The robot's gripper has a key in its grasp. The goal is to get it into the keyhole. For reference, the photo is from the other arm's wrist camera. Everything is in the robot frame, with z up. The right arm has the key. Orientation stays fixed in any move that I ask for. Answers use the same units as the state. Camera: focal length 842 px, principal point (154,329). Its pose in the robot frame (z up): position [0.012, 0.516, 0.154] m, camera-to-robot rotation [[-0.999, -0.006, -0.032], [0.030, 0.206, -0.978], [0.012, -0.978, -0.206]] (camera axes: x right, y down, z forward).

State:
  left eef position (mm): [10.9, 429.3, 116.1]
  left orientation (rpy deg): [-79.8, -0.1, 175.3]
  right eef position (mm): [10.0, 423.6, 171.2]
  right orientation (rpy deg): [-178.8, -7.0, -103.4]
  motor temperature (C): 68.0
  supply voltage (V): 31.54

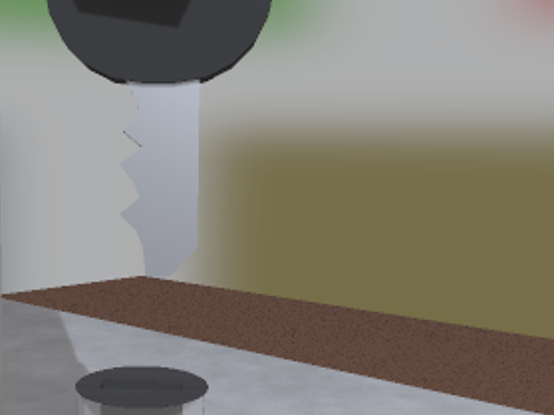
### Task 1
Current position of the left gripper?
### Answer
[10.9, 429.3, 116.1]

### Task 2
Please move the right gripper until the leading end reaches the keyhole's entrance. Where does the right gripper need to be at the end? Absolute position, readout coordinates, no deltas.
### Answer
[11.6, 424.5, 159.4]
